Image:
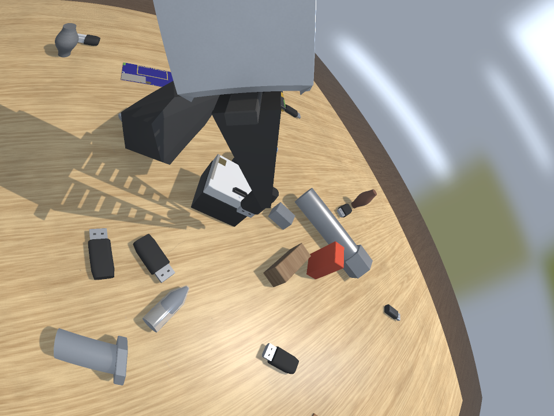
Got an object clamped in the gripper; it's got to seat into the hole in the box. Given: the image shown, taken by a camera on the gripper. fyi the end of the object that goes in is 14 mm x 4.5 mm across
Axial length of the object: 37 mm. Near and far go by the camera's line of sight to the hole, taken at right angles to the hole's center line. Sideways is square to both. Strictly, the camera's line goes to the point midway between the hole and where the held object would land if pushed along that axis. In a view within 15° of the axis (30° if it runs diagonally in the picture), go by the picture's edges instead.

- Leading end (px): (243, 212)
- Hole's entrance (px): (240, 192)
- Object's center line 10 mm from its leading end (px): (250, 207)
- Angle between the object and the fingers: 40.0 deg
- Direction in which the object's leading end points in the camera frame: [-0.61, 0.47, 0.63]
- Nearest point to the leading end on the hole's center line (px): (241, 191)
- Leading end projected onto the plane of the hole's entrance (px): (242, 213)
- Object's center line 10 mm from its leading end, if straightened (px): (250, 207)
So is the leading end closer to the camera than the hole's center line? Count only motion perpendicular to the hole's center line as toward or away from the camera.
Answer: Yes
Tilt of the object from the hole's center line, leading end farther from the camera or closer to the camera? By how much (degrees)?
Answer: 0.7 deg closer
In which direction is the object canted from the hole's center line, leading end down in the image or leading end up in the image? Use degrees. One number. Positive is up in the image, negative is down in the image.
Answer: -0.4
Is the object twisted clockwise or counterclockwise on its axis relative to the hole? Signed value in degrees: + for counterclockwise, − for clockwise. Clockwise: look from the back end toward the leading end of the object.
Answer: 1.8
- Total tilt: 0.8 deg
